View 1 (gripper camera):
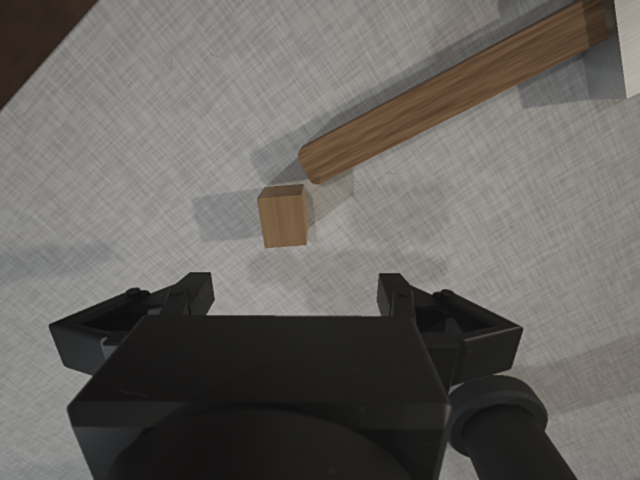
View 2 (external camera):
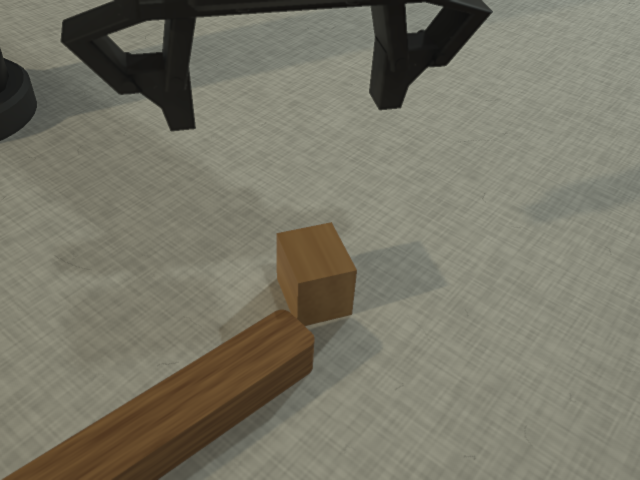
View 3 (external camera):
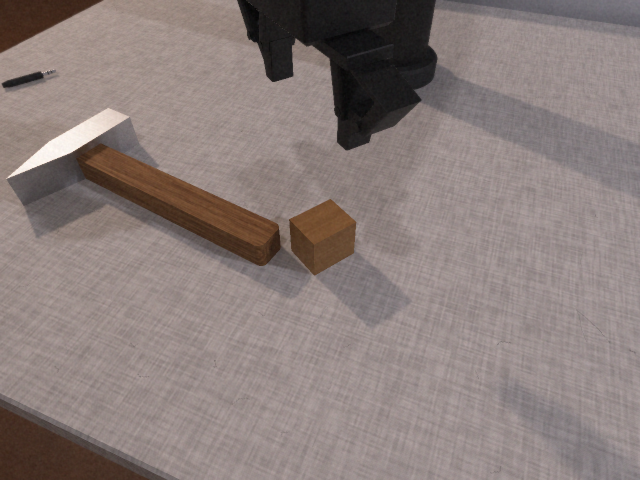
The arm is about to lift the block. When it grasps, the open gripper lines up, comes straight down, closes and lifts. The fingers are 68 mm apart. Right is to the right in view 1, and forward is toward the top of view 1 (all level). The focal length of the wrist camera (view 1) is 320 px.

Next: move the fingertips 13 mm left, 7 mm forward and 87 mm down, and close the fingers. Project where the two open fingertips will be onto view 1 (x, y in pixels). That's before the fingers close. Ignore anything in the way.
(232, 208) and (336, 209)

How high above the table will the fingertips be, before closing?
17 mm

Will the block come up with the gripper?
Yes
